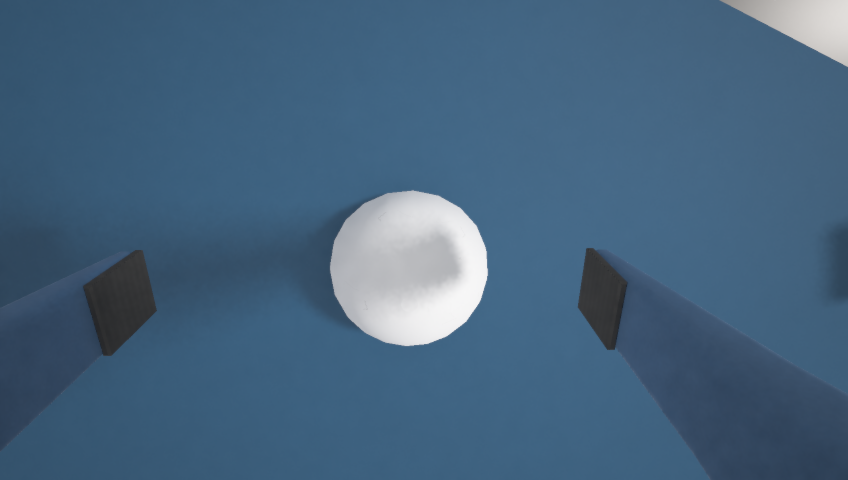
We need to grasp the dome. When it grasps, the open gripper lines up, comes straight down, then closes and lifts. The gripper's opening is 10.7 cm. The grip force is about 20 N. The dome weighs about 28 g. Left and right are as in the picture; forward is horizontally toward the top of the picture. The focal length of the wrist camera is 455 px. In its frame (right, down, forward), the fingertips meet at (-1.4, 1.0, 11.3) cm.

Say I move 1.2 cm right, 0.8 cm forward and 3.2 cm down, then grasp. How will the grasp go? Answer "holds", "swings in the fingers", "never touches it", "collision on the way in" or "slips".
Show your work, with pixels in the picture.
Open fingertips: (241, 211) and (586, 210)
Their height above the table: 1.7 cm
Way in: clear.
The fingers overlap it by 0.5 cm from their tips.
They meet a corner or a slope.
That's too steep for friction to hold.
Answer: slips

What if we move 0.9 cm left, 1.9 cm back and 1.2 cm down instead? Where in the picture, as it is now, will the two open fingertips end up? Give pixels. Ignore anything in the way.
(156, 323) and (528, 319)

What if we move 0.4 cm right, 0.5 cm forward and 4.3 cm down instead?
(227, 208) and (549, 207)
